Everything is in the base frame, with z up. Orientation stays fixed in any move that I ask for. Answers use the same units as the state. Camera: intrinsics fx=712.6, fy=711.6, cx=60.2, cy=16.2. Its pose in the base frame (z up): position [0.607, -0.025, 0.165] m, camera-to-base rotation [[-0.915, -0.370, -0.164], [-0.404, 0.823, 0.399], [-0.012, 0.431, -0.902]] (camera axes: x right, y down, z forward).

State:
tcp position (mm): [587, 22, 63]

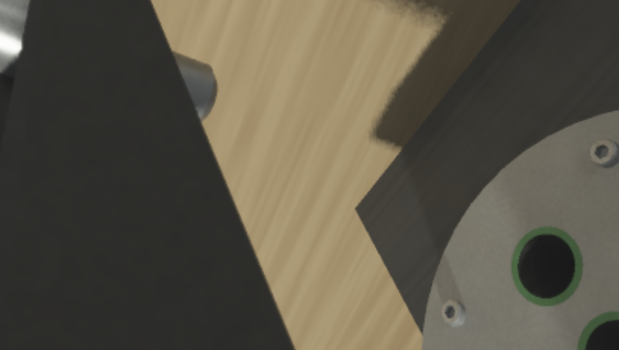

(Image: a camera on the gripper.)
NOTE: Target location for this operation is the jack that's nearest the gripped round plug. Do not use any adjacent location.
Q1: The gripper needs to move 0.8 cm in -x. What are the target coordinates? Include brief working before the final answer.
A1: Now at [587, 22, 63]
Move by [-8, 0, 0]
x: 587 - 8 = 579
y: 22 + 0 = 22
z: 63 + 0 = 63
=> [579, 22, 63]

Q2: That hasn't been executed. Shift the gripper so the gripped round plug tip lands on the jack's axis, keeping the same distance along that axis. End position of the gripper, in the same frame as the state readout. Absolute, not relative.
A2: [587, 26, 65]
